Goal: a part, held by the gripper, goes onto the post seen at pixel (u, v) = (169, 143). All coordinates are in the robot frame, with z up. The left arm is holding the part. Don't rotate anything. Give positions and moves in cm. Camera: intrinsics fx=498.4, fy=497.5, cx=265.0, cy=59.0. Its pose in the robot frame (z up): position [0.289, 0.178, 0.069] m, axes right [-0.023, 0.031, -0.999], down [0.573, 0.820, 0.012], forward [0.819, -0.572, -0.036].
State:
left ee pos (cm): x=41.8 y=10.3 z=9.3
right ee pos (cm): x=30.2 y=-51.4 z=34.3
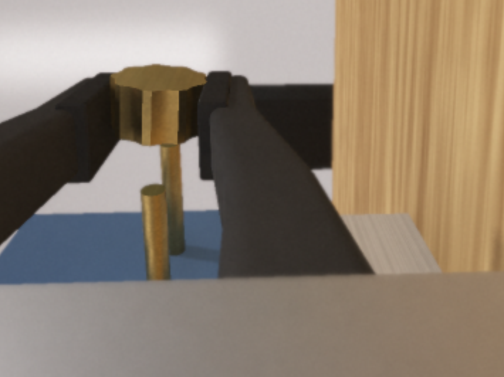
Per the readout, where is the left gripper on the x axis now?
41.8

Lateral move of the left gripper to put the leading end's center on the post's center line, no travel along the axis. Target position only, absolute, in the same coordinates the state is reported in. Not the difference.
x=43.9 y=7.9 z=9.6
